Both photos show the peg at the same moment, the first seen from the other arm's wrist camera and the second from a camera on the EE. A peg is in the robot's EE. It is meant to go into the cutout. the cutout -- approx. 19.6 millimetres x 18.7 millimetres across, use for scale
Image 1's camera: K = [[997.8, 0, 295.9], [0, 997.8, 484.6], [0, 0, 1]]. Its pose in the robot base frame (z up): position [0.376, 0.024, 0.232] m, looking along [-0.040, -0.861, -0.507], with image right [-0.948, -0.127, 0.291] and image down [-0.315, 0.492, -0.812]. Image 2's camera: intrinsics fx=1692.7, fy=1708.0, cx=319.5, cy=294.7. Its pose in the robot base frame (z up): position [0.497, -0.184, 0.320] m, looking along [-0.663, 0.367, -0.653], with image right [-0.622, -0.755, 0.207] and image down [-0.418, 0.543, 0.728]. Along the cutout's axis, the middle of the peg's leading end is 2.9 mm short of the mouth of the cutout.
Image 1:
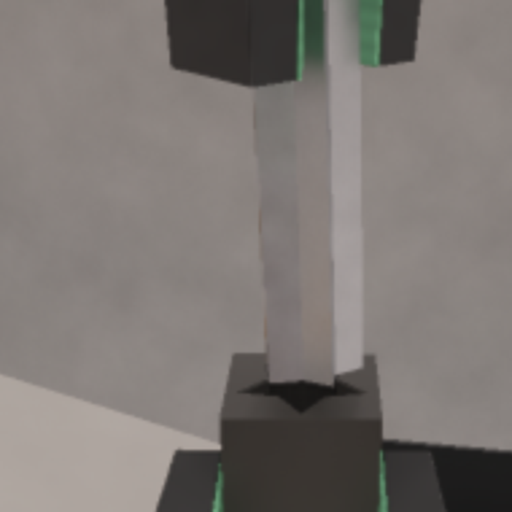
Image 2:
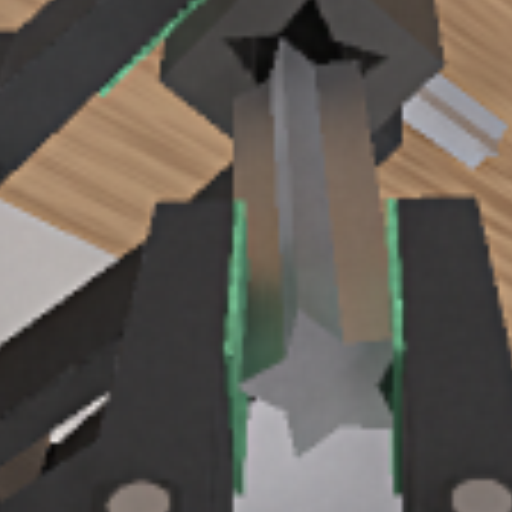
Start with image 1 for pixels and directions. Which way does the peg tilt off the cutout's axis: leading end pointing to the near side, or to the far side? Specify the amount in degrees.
Near side, 4.8°

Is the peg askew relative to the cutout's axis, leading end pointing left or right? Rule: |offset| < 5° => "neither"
neither

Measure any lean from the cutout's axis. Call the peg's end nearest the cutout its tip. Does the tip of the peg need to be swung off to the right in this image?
No.

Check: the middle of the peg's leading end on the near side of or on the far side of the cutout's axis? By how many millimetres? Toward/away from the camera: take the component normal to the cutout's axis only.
Near side, 1.4 mm

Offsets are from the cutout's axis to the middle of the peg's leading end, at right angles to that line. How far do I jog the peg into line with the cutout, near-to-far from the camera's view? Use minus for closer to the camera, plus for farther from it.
+1.4 mm

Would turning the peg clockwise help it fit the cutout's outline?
Yes.

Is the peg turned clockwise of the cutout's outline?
No.

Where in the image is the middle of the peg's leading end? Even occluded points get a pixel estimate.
[310, 370]

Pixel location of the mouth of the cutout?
[302, 384]

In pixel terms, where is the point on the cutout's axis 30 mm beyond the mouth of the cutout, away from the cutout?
[302, 192]

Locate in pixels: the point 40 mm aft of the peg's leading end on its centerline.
[301, 96]

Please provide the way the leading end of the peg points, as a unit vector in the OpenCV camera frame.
[0.04, 0.91, 0.42]

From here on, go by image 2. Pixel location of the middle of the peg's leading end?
[301, 98]

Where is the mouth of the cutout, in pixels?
[301, 73]

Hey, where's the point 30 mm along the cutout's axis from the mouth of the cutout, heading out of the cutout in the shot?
[302, 204]

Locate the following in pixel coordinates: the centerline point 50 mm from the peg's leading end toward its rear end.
[319, 310]

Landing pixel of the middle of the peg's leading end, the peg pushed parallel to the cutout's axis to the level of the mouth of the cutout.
[301, 87]

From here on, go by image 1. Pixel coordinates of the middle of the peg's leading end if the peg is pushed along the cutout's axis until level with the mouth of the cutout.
[310, 387]

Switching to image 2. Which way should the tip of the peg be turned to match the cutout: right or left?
Right

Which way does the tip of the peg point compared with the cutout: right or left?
Left
